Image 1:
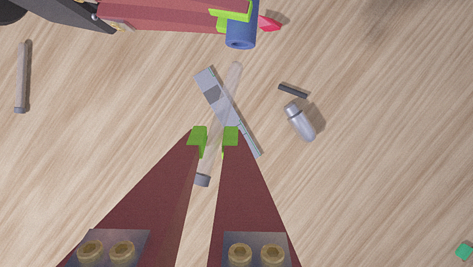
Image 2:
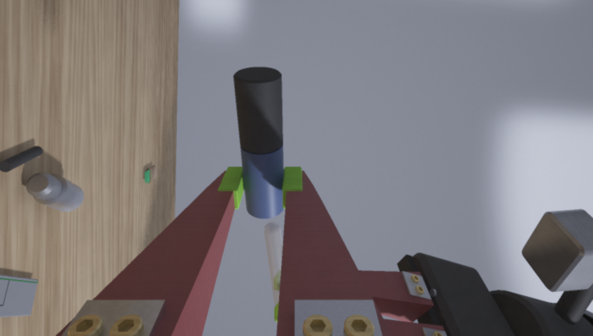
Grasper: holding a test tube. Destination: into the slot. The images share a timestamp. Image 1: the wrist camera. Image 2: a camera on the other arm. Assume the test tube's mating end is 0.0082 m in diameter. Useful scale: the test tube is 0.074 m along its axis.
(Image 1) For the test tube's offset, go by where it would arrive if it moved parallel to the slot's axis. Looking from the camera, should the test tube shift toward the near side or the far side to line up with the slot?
Far side

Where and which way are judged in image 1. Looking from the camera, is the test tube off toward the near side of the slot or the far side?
Near side

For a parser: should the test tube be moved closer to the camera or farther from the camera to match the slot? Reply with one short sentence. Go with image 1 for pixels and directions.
It should be moved farther from the camera.

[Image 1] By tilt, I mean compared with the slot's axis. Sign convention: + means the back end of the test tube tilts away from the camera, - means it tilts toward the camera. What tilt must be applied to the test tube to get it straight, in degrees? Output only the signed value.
+4

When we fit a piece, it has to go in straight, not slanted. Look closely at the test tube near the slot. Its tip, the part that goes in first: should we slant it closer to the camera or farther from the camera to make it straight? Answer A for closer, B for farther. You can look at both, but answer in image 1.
A

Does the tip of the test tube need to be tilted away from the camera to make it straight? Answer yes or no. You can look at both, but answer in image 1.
no

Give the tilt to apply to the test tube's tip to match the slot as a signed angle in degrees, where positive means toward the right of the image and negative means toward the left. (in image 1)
-12°

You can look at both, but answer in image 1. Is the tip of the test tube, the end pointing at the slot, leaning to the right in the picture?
Yes

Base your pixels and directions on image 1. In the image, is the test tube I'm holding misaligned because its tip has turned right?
Yes
